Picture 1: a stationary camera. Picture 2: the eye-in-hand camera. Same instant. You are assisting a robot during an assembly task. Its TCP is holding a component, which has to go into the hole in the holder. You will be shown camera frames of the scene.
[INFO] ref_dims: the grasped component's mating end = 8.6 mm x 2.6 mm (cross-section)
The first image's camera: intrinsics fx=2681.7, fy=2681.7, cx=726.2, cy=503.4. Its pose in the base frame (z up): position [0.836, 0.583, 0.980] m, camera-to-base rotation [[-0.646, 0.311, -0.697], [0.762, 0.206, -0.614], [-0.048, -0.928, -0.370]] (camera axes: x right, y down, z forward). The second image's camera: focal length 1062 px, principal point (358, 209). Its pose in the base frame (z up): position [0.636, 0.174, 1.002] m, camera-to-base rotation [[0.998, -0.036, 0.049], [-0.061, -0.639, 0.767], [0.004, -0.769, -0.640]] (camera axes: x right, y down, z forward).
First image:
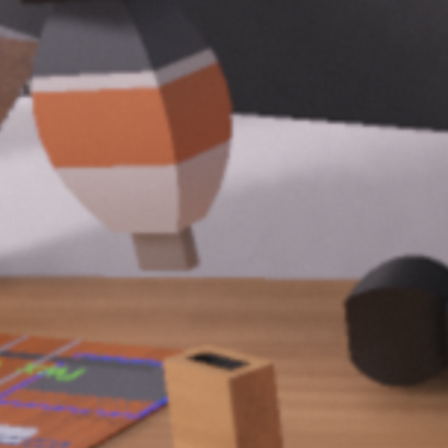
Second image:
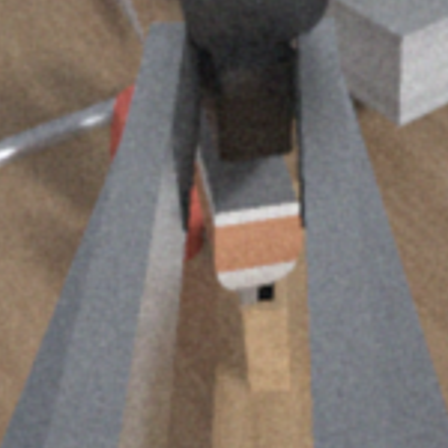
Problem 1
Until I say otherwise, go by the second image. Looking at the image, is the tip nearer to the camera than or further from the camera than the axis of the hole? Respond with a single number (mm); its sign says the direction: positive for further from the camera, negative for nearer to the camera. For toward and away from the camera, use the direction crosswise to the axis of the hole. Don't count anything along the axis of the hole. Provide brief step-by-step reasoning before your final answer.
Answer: The second image: tip at (243, 286), hole at (263, 283)
The first image: tip at (170, 268), hole at (218, 361)
Let g be the gap along the axis, d the offset away from the second image's camera, and s the offset to the right in the second image
s ≈ -3.4 mm
In the second image it looks -0.3 mm out along the axis: 0.72 g + 0.69 d + 0.01 s = -0.3
In the first image it looks 12.9 mm out along the axis: 0.95 g - 0.23 d - 0.2 s = 12.9
Solving: g = 10.2 mm, d = -11.0 mm
So: -11.0
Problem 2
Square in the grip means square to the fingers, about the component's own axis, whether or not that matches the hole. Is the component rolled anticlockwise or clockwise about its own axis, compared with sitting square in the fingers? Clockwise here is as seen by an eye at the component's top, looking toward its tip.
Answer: Anticlockwise
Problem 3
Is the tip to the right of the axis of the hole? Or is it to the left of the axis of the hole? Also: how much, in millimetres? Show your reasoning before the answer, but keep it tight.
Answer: Tip at (243, 286), hole at (263, 283)
Gap along the axis ≈ 10.2 mm
Pushed straight in, it lands at (247, 329)
Its miss has a component of 19.8 px to the left
Scale that way ≈ 5.74 px/mm
Offset = 19.8 / 5.74 = 3.4 mm
So: 3.4 mm left
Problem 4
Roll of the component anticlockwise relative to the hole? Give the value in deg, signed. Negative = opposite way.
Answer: +13
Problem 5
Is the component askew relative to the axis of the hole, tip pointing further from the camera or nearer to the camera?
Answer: Further
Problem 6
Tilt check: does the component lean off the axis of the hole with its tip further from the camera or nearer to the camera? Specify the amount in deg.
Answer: 5° further
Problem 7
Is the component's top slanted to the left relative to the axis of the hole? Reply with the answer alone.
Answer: No
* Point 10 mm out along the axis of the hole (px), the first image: (209, 288)
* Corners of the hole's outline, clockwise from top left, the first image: (183, 358), (205, 350), (253, 363), (231, 371)
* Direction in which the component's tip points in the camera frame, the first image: [0.15, 0.92, 0.36]
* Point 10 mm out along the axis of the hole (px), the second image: (260, 241)
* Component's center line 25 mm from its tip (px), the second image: (242, 175)
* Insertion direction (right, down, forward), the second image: [0.00, 0.77, 0.64]
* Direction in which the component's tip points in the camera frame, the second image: [-0.07, 0.71, 0.70]
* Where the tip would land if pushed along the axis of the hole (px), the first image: (179, 341)
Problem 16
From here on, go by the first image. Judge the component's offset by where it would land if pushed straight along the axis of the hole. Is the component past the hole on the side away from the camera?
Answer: Yes
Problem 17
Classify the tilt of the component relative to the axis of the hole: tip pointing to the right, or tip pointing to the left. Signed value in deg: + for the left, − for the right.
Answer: -6
